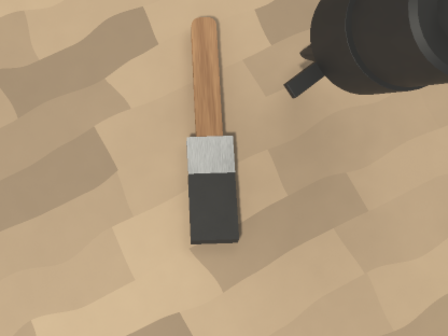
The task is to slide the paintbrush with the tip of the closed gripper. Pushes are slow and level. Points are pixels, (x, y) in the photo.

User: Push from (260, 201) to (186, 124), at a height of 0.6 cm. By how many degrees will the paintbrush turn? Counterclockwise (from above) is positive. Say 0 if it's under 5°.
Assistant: -19
